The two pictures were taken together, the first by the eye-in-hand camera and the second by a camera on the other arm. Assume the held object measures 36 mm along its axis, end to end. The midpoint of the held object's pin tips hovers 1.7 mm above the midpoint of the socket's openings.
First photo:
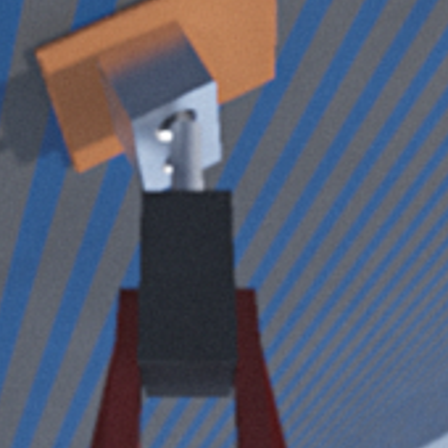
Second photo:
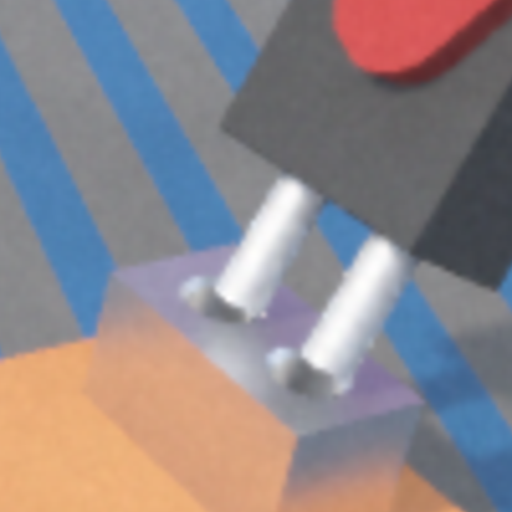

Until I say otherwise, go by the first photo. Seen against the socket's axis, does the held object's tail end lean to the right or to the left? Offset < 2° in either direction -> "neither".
Left

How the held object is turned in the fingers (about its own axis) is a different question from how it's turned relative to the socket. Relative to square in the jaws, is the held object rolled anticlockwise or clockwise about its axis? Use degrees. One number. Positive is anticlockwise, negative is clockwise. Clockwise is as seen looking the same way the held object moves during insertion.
0

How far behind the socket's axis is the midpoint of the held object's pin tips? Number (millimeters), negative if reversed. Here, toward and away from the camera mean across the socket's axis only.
-2

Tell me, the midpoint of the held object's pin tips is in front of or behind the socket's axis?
In front

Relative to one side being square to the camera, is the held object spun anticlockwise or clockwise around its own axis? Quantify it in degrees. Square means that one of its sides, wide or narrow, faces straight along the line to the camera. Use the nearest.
0°
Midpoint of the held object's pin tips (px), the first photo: (186, 142)
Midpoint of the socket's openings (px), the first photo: (179, 141)
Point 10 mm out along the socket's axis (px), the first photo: (207, 192)
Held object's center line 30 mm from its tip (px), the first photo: (187, 339)
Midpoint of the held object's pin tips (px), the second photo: (280, 333)
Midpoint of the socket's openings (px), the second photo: (264, 334)
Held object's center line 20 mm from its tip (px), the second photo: (400, 130)
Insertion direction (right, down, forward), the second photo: [-0.17, 0.81, 0.56]
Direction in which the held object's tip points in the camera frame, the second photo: [-0.48, 0.85, 0.21]
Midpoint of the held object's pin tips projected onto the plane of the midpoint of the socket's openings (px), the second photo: (276, 349)
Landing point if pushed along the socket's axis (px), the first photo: (181, 133)
